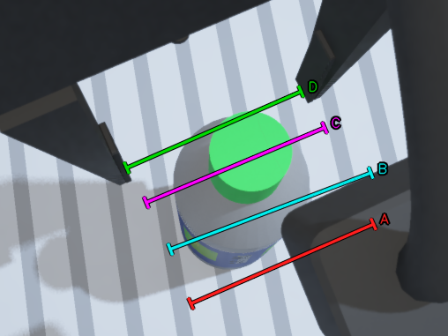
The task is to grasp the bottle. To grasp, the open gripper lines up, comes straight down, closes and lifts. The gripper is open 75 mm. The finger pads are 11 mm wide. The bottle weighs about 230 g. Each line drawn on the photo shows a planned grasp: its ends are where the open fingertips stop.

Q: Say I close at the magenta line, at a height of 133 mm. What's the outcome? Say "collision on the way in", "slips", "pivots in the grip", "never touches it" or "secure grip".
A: secure grip
